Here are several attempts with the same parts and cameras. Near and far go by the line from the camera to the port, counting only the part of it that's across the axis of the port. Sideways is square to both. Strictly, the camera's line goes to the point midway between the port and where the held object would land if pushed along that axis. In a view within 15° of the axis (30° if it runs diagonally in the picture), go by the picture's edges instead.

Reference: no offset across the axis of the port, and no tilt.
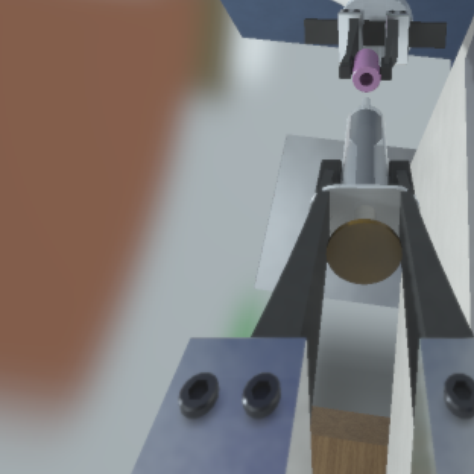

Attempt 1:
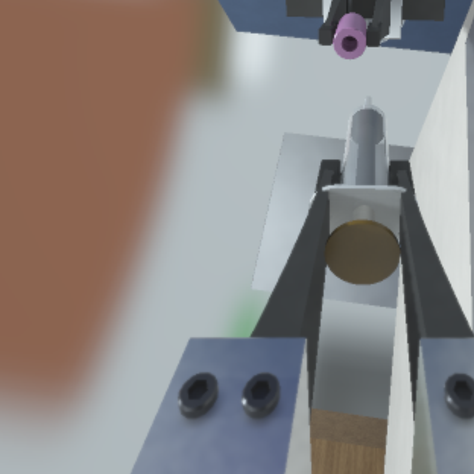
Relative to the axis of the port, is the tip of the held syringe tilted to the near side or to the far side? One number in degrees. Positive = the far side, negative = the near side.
0
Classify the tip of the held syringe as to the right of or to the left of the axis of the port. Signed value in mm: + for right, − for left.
+10.4
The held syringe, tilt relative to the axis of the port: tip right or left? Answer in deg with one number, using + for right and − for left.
+1
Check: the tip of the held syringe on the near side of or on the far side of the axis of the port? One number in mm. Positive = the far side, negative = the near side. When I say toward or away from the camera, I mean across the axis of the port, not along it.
+26.5
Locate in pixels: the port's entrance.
[349, 44]

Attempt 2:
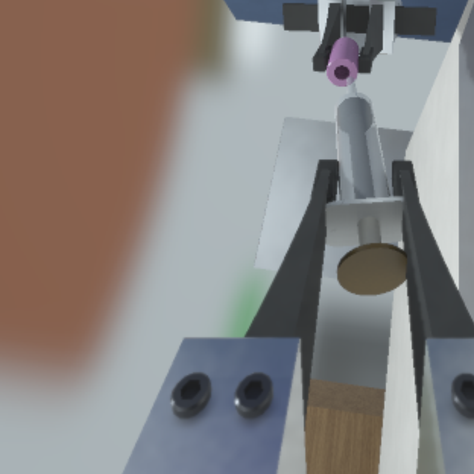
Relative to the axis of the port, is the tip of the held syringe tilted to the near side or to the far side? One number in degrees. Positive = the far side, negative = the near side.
-7
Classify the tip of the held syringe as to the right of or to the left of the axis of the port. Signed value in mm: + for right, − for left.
+4.5
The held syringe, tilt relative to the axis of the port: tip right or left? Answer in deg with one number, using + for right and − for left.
-7
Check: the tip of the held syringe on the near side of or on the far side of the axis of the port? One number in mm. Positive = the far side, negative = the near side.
-1.1
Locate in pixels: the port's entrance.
[342, 72]

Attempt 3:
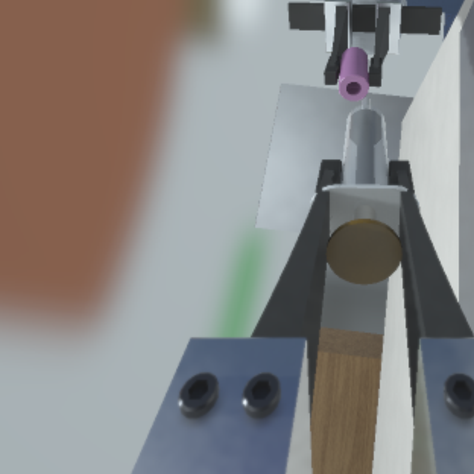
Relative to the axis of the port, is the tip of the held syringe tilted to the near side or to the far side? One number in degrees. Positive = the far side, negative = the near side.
+8
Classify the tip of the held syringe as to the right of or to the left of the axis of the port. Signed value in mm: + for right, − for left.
+6.1
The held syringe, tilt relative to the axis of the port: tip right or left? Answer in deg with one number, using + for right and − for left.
+1
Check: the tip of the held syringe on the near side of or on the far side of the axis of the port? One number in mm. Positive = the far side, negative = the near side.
0.0
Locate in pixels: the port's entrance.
[353, 88]

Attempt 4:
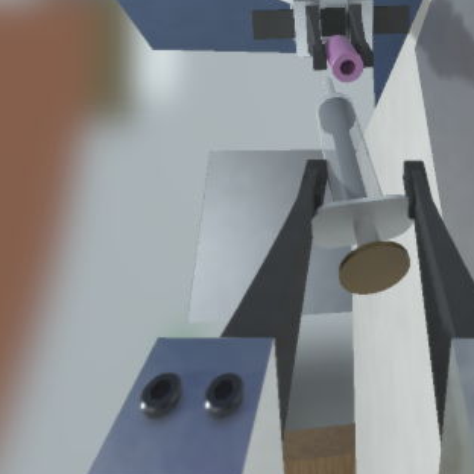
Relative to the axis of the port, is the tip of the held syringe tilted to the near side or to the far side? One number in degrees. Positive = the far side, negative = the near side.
-11
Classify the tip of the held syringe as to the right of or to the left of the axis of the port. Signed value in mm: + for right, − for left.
-10.8
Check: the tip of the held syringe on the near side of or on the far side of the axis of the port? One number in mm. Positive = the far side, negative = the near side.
+0.3
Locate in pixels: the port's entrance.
[347, 67]

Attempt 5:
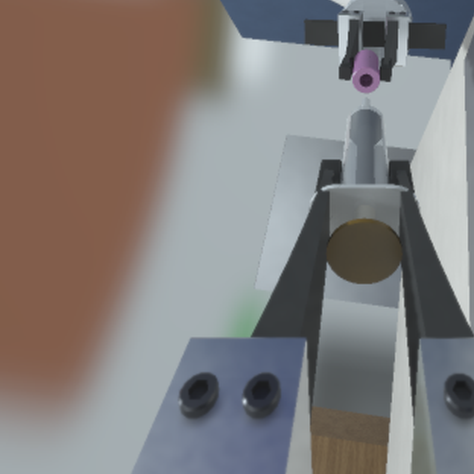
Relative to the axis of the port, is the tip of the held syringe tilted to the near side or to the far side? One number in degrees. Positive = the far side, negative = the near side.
0
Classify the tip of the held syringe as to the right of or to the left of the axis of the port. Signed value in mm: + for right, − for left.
0.0
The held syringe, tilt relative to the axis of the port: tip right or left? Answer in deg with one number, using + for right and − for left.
0
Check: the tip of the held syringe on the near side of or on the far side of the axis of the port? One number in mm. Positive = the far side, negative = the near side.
-0.9
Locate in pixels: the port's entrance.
[366, 80]

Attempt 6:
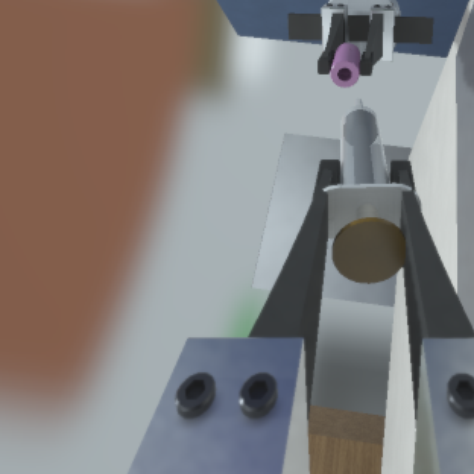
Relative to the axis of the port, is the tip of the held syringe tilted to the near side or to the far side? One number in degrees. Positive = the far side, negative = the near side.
+1
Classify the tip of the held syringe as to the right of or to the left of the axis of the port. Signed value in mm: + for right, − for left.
+8.1
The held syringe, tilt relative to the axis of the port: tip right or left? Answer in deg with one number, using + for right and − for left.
-3
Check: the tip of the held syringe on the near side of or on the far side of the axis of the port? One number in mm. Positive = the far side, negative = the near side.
+4.5
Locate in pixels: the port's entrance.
[344, 74]

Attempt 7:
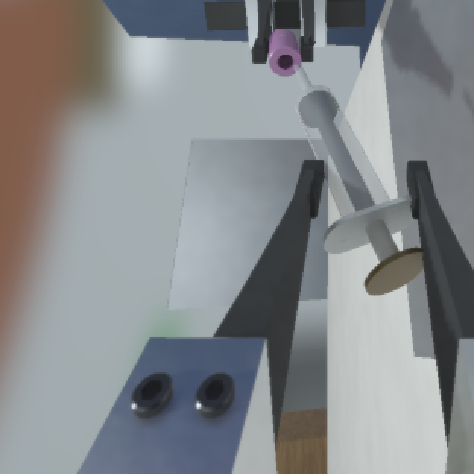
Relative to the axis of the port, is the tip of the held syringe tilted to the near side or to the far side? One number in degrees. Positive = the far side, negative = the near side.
-20
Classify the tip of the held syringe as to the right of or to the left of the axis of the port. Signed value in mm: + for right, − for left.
+5.0
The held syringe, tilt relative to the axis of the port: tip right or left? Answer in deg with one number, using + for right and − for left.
-10
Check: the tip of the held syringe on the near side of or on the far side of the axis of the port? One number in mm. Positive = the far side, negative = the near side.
-2.0
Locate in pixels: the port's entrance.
[285, 62]
